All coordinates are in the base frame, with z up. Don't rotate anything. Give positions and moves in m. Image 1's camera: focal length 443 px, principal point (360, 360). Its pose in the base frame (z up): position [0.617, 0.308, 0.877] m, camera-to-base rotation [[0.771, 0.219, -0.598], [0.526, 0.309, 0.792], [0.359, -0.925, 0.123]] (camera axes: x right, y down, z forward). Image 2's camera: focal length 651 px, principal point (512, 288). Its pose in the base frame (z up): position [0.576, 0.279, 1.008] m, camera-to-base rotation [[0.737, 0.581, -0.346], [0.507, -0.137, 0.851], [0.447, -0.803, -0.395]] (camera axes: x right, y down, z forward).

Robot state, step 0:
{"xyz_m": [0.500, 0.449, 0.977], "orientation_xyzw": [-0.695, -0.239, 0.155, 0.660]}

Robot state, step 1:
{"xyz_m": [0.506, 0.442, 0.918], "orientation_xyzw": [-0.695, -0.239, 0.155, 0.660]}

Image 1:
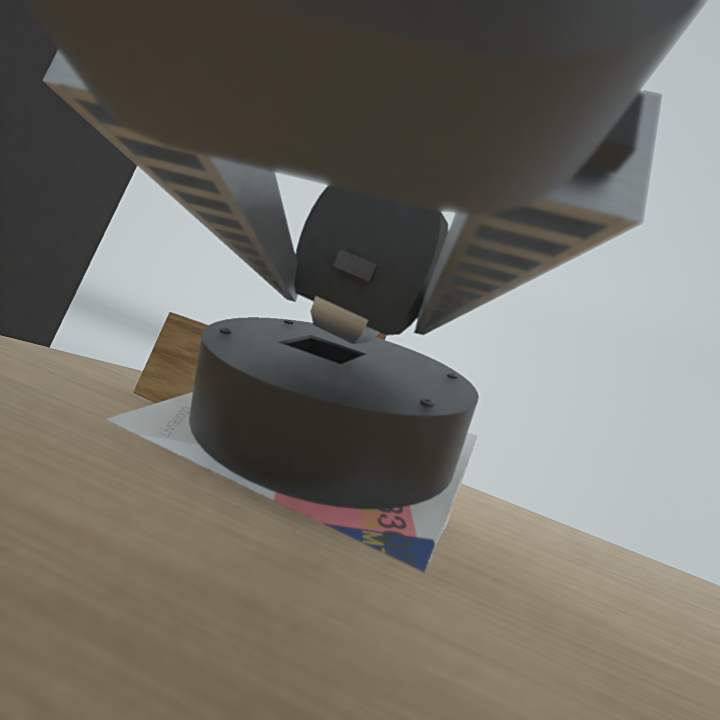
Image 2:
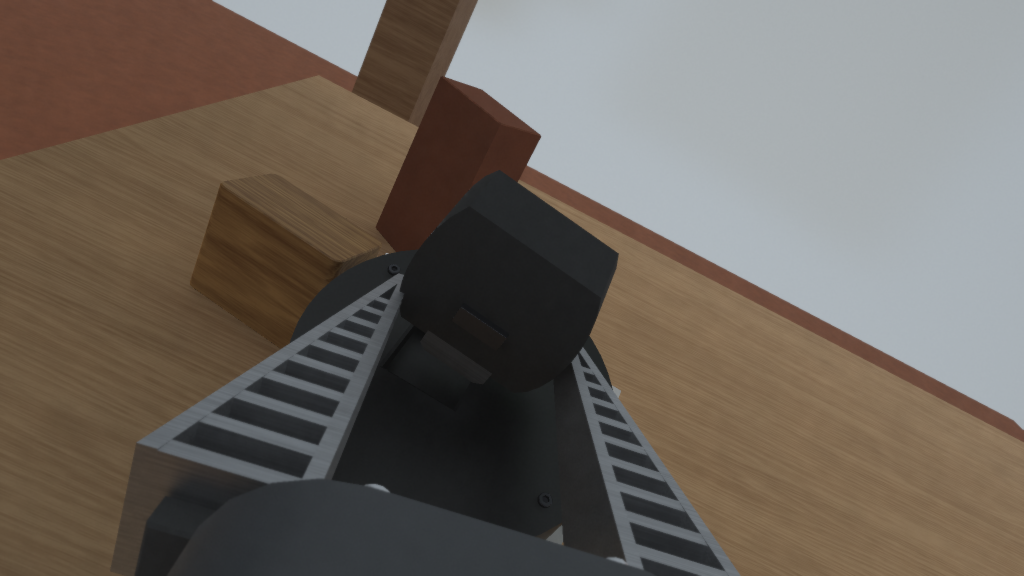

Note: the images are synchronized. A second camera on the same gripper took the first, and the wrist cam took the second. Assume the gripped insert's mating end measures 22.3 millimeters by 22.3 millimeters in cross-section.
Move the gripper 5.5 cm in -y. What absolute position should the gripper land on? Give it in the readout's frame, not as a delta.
[0.506, 0.387, 0.918]

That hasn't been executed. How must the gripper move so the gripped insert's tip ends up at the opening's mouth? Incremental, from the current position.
[-0.005, -0.001, -0.007]

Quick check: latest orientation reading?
[-0.695, -0.239, 0.155, 0.660]

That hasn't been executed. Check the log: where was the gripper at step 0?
[0.500, 0.449, 0.977]

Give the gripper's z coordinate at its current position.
0.918
